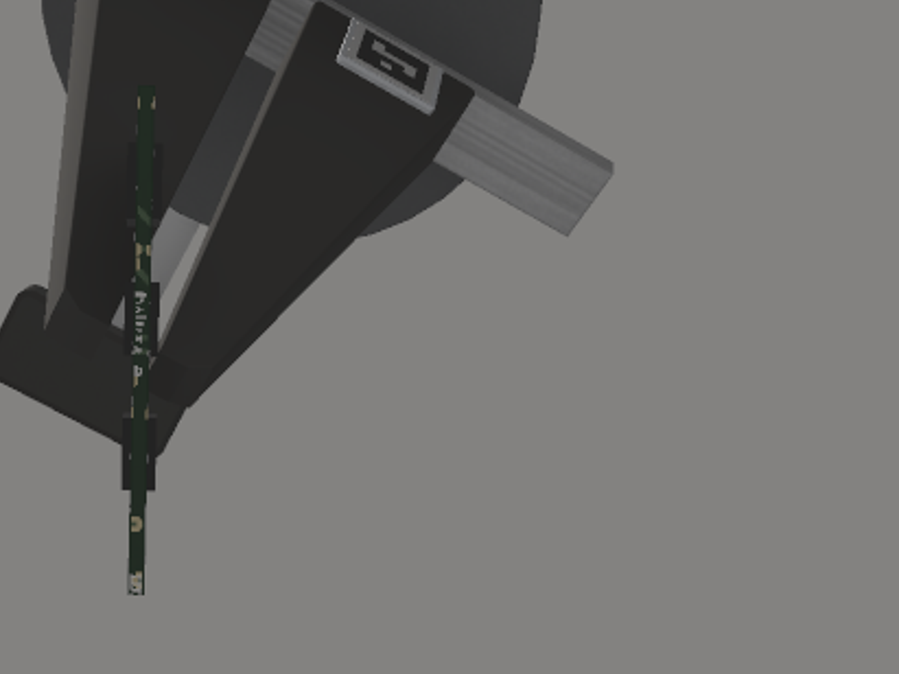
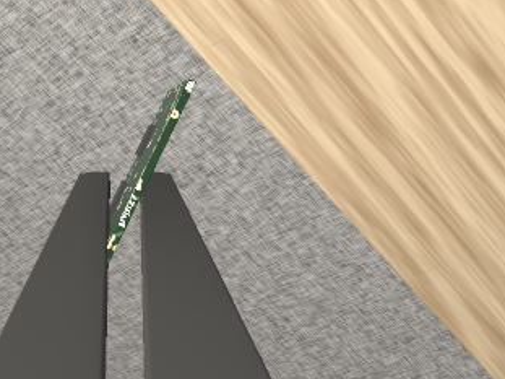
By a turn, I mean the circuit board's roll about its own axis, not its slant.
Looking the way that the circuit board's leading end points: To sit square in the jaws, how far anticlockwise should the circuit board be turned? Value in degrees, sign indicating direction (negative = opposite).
26
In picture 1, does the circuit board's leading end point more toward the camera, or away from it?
Toward
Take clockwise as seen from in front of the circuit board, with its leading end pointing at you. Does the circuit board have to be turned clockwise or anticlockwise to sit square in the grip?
Clockwise
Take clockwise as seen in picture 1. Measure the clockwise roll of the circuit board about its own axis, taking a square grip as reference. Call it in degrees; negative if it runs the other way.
-26
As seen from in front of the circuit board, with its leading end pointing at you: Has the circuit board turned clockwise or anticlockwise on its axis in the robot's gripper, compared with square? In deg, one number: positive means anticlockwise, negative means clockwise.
26
